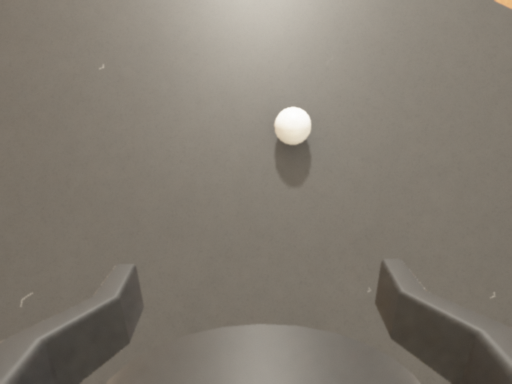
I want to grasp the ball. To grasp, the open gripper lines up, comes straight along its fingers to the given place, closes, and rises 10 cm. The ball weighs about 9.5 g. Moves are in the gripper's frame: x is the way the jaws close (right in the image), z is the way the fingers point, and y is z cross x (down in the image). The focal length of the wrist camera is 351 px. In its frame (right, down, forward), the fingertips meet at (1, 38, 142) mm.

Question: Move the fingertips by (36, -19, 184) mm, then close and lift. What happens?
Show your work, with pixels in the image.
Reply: Open fingertips: (242, 126) and (354, 124)
Their height above the table: 17 mm
Way in: clear.
The fingers overlap it by 15 mm from their tips.
Width at the pads: 30 mm
Once gripped, the pads press on it head-on.
Weight: about 9.5 g
Center of mass: (292, 126)
The pads can hold that.
Answer: It's held firmly, and lifts cleanly.

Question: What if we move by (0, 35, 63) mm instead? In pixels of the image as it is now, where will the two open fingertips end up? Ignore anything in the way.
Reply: (179, 265) and (337, 262)

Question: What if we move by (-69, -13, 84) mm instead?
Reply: (64, 181) and (222, 178)

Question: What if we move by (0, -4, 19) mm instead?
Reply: (151, 251) and (365, 247)

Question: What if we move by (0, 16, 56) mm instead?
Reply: (173, 244) and (342, 241)
